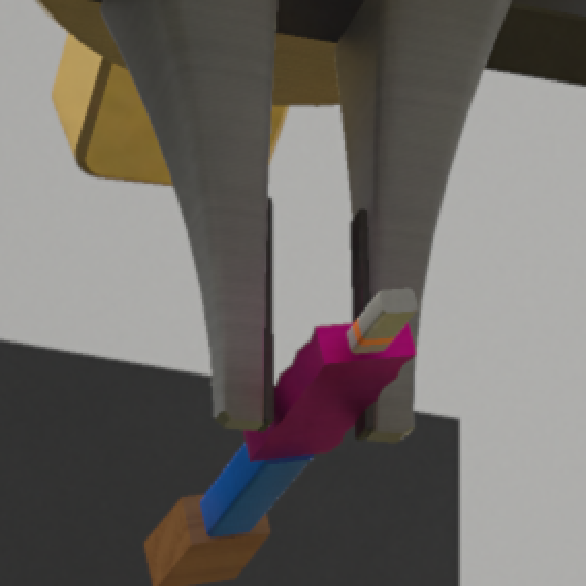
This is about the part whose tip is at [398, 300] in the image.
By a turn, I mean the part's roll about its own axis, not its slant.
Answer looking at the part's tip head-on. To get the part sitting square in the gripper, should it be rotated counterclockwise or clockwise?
clockwise
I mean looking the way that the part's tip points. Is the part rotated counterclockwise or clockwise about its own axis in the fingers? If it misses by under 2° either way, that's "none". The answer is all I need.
clockwise
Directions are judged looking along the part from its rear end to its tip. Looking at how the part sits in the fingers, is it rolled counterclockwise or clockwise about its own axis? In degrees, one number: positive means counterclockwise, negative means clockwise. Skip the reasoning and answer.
-12
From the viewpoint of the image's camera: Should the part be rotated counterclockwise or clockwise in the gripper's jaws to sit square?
clockwise
